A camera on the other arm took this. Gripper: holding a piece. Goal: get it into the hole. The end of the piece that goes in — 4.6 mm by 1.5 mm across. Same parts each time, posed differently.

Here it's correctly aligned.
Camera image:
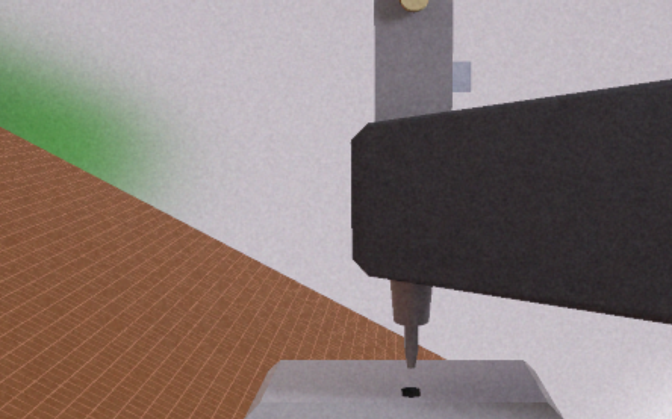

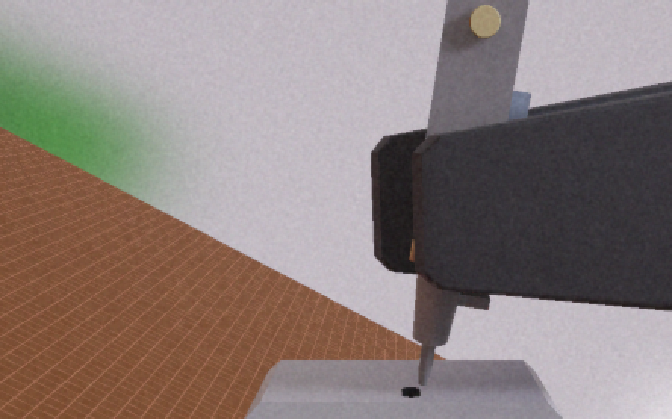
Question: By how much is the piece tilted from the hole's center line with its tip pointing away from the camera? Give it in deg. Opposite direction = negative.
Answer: 2.5
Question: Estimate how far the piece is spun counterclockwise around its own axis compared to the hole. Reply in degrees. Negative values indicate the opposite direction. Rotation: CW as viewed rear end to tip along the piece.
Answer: -2.2
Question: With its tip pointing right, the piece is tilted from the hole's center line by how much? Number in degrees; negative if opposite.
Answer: -8.8
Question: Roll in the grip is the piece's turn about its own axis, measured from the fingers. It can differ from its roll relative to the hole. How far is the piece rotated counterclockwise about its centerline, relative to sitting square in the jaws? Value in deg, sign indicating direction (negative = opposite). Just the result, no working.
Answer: -17.9
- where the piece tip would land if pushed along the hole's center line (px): (422, 392)

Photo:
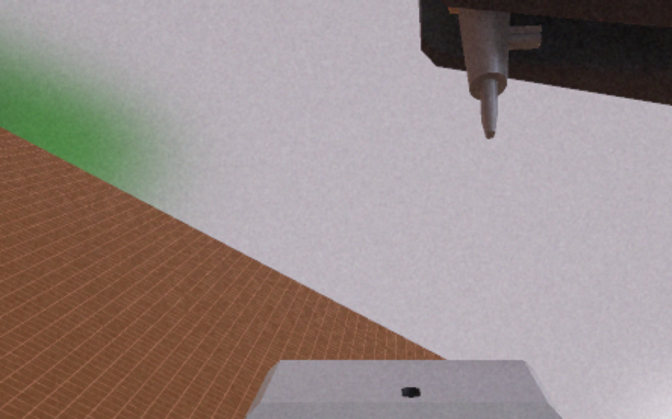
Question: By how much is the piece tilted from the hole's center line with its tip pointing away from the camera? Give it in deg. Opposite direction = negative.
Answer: -17.4
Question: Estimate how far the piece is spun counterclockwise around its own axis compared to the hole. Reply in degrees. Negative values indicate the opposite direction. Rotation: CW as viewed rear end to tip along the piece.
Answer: 1.4
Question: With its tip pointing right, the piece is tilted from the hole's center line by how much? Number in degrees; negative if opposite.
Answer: 3.7
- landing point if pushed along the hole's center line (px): (484, 392)

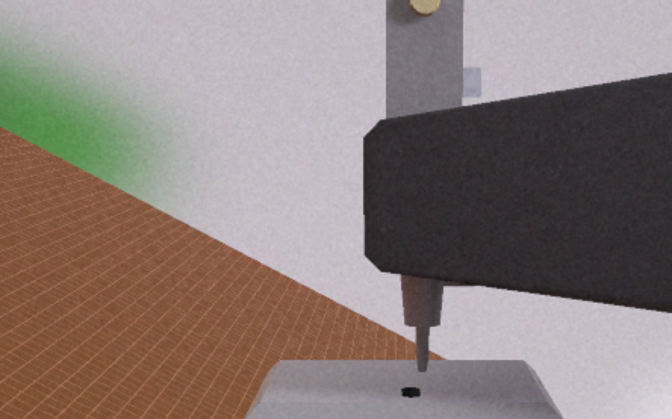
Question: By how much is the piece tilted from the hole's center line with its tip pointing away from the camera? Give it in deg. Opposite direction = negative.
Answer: -5.2
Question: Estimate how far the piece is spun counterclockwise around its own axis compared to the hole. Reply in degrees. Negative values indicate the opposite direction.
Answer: 0.0
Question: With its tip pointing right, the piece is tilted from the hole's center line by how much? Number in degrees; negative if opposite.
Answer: 0.2
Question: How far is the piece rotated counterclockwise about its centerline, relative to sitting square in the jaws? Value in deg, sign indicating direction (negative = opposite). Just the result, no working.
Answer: 0.0
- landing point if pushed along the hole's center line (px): (422, 393)
